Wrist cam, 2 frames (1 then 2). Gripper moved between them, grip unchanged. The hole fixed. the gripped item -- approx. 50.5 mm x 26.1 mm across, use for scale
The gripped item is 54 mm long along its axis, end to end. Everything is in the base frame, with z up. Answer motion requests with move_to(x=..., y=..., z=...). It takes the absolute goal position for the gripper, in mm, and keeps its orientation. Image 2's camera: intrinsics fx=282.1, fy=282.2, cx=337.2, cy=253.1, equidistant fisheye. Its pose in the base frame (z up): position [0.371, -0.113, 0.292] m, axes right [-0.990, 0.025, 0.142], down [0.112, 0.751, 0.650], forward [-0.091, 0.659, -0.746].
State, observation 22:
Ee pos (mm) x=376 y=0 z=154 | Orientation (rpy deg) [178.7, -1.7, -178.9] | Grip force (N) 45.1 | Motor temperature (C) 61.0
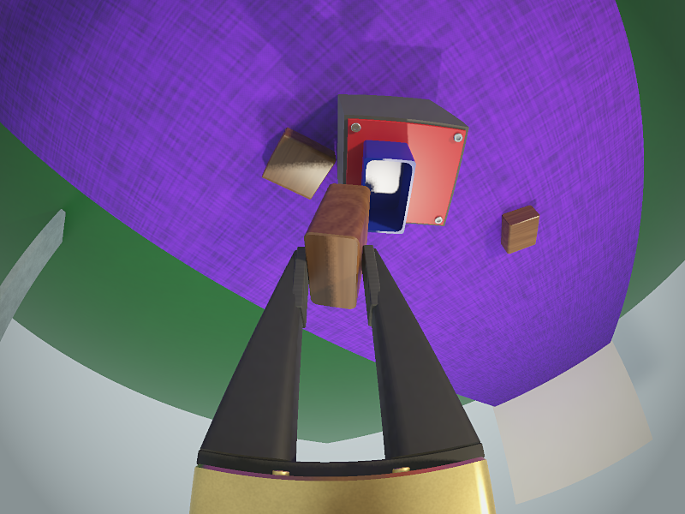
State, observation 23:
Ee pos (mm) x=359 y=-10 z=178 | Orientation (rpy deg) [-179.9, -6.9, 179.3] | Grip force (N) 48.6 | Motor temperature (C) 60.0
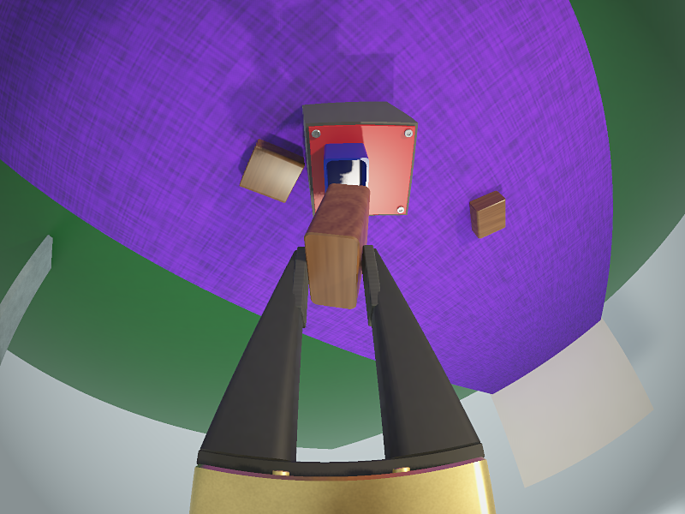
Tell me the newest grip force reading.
48.6 N
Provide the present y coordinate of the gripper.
-10
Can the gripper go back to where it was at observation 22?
move_to(x=376, y=0, z=154)
